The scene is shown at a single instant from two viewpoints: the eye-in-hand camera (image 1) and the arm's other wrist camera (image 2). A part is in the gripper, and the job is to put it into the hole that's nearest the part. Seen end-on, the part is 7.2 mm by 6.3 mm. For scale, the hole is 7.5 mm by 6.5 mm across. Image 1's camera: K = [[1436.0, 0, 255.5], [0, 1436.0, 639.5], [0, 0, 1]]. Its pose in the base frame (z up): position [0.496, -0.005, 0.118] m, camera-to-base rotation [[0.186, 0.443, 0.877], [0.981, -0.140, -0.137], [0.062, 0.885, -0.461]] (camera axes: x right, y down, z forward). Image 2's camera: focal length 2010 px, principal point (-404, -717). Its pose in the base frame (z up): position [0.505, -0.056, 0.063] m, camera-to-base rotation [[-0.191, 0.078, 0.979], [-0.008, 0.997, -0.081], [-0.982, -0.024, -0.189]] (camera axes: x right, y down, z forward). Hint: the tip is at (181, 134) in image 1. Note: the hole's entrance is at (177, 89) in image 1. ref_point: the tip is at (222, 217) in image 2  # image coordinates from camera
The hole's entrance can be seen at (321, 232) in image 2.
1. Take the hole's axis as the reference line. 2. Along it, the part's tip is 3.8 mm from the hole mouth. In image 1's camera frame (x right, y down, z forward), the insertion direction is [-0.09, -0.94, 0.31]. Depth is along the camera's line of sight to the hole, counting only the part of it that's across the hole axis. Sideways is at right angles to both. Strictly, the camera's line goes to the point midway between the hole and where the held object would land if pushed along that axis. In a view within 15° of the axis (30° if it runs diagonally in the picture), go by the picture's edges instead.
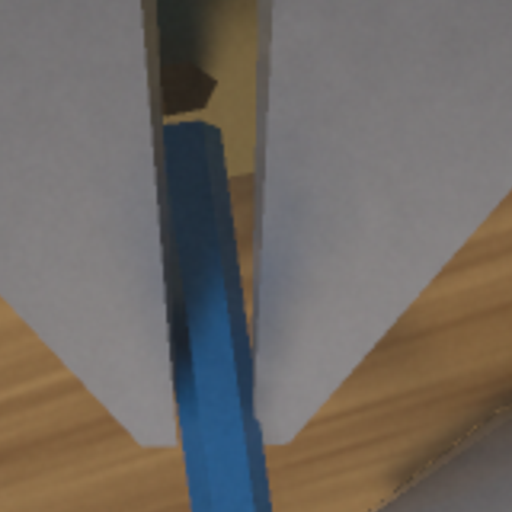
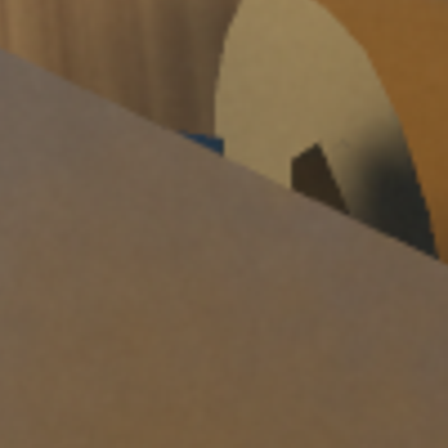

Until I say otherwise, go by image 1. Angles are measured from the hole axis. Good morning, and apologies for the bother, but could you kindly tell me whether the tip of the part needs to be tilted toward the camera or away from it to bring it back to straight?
Away
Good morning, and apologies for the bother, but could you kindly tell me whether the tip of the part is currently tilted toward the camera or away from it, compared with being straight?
Toward
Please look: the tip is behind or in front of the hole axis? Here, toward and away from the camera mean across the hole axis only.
Behind
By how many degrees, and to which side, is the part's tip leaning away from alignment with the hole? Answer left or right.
3 degrees, left
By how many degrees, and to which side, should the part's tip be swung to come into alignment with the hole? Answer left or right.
3 degrees, right
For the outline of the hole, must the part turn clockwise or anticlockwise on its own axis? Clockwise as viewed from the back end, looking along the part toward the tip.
Anticlockwise
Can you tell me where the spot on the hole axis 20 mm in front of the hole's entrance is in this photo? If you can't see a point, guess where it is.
(194, 283)
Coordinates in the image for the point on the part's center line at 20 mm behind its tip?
(211, 357)
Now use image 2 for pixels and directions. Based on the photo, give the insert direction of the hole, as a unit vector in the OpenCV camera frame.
[1.00, 0.01, 0.03]
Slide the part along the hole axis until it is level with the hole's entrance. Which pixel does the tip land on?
(310, 216)
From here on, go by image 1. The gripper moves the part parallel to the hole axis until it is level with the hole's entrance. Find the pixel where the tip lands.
(177, 98)
